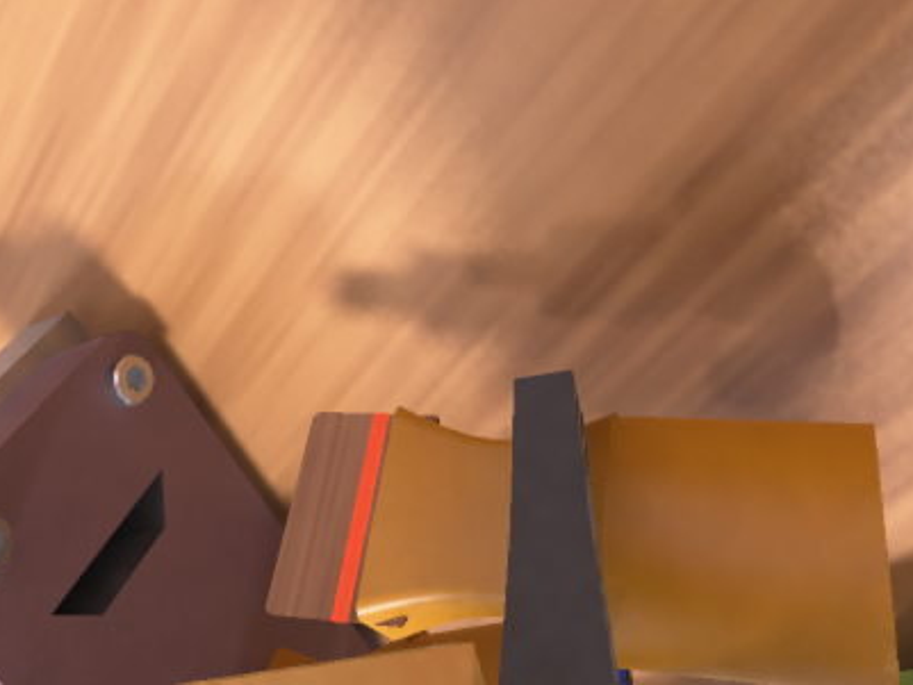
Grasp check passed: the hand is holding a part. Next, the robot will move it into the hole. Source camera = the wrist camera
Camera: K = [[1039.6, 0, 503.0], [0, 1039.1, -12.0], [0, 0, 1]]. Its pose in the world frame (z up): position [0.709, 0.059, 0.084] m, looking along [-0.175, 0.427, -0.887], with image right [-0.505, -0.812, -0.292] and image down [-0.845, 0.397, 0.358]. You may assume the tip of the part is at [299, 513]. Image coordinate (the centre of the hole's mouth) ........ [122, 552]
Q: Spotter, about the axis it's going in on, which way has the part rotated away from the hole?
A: Counterclockwise
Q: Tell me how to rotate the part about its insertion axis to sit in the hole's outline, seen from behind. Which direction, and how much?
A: Clockwise, 28.6 degrees
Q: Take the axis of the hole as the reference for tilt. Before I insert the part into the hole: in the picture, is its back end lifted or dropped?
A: Dropped
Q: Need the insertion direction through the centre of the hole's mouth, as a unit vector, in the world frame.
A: [0.00, 1.00, 0.00]
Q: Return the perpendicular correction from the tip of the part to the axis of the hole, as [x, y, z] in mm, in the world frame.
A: [-1.0, 0.0, -1.9]
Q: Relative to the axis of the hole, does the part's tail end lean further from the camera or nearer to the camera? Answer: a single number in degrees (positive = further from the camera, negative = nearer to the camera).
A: 14.1
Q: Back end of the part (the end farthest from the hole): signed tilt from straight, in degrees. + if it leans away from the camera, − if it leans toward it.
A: 14.1°
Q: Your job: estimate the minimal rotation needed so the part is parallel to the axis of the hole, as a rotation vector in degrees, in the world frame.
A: [-2, 0, 20]
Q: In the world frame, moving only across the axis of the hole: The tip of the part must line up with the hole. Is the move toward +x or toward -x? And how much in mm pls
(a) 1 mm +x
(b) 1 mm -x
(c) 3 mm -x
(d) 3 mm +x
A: b
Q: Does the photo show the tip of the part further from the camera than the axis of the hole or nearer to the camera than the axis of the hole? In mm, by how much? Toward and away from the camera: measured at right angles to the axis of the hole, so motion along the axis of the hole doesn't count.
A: Nearer, 2 mm
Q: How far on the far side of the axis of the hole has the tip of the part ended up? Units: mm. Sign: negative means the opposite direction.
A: -2
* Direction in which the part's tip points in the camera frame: [-0.95, 0.10, 0.31]
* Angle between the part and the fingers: 74.7°
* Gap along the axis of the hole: 27 mm
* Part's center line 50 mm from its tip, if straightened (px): [806, 387]
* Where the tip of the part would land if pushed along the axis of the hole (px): [106, 561]
